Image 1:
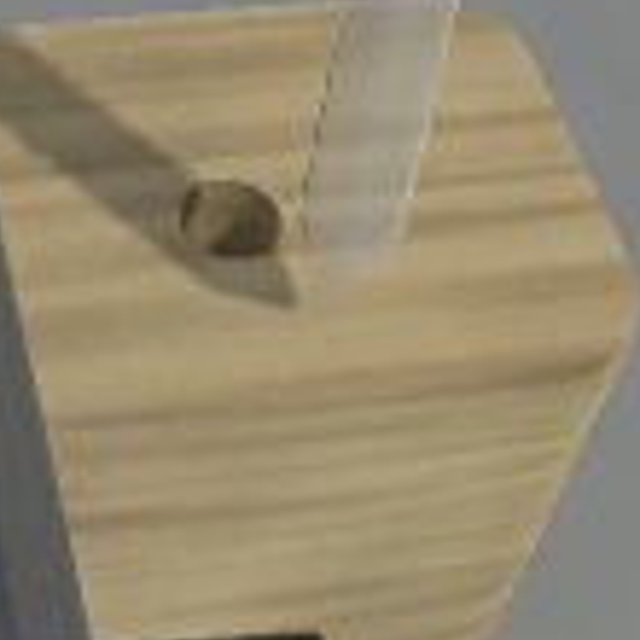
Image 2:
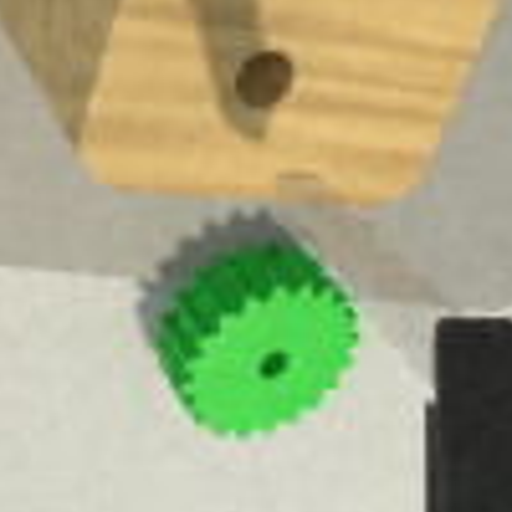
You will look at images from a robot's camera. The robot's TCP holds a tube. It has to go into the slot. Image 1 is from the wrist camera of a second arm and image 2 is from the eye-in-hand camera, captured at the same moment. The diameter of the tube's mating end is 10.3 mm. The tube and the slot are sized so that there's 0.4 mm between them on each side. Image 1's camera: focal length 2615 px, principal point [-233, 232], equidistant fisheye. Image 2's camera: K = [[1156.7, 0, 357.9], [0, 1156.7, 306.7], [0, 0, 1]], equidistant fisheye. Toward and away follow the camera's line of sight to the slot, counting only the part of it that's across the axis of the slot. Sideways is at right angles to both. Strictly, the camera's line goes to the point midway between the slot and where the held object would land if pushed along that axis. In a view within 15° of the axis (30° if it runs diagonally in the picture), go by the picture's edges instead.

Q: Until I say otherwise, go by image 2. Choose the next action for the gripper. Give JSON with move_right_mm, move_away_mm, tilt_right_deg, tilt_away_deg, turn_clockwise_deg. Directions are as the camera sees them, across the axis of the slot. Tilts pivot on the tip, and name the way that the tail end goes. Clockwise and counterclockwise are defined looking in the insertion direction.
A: {"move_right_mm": 9.3, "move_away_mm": -13.0, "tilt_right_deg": -3, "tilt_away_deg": 4, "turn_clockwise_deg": 0}
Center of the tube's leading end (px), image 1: [335, 284]
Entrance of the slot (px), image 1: [231, 219]
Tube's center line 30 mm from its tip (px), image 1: [387, 55]
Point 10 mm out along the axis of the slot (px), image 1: [249, 153]
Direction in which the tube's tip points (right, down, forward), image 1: [-0.01, 0.71, 0.71]
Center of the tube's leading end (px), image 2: [279, 177]
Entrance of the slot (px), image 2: [265, 79]
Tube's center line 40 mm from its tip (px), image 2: [395, 297]
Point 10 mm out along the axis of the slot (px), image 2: [290, 106]
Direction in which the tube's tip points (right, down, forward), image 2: [-0.48, -0.52, 0.70]
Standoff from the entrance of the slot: 6.6 mm
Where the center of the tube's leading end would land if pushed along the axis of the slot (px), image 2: [263, 158]
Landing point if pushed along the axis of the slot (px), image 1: [321, 326]
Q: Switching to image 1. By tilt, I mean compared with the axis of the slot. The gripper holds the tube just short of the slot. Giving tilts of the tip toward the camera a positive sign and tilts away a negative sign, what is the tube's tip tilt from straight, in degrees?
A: +3.1°
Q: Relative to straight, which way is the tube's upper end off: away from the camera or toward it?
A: Its upper end is off away from the camera.
